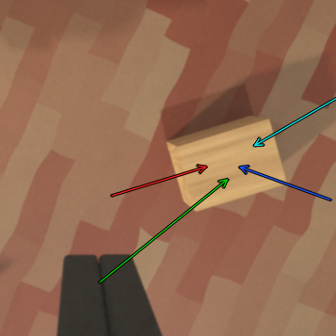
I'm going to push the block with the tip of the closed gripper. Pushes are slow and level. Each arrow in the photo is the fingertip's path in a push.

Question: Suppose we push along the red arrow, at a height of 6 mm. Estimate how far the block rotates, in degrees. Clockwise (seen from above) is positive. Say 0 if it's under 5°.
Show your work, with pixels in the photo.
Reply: The push goes from [111, 195] to [205, 166].
In the photo, it goes mostly right.
The center of mass is at [224, 161].
The push's line passes through the center of mass.
Pushing right, through the center of mass, slides it with almost no turn.
Answer: 0
